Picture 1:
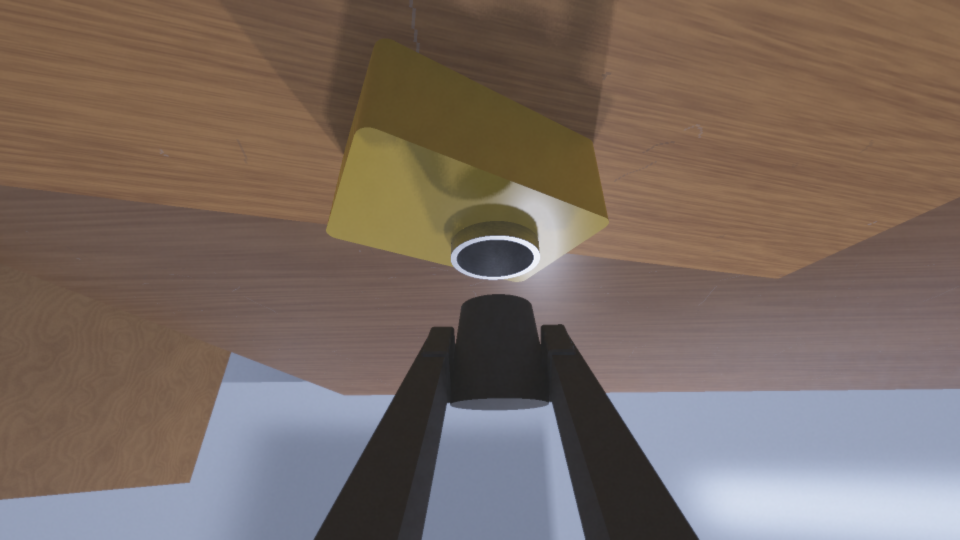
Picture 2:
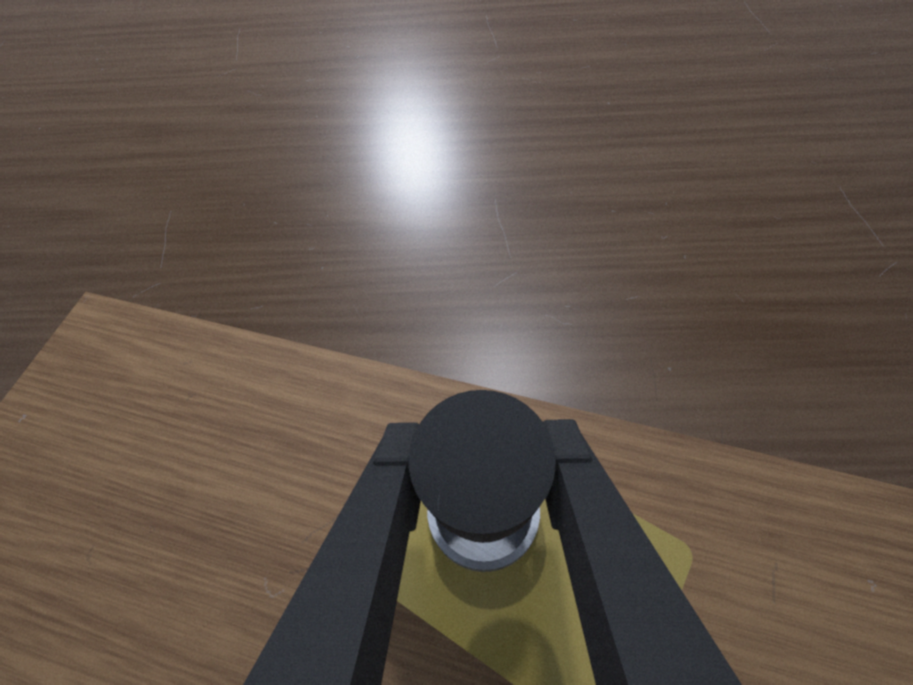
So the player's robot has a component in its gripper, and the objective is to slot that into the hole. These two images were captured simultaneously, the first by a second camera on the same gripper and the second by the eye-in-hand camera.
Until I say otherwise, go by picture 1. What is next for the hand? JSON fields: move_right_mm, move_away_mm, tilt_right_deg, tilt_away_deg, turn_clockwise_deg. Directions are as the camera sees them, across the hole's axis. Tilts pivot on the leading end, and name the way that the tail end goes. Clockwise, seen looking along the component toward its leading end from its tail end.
{"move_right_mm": 0.0, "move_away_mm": -0.1, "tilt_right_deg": 0, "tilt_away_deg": 0, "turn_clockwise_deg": 0}
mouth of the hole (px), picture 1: [495, 260]
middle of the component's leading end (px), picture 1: [496, 308]
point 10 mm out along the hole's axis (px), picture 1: [495, 288]
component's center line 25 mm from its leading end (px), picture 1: [499, 396]
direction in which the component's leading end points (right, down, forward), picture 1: [-0.01, -0.89, 0.46]
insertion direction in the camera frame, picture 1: [0.00, -0.89, 0.46]
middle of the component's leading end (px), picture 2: [482, 492]
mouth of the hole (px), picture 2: [483, 508]
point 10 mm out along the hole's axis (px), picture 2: [483, 499]
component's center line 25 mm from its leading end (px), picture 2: [481, 460]
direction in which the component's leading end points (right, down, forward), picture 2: [0.05, 0.49, 0.87]
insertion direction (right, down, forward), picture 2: [0.05, 0.49, 0.87]
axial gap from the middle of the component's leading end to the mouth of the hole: 16.3 mm
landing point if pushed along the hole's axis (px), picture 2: [483, 507]
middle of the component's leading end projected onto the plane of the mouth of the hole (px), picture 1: [495, 260]
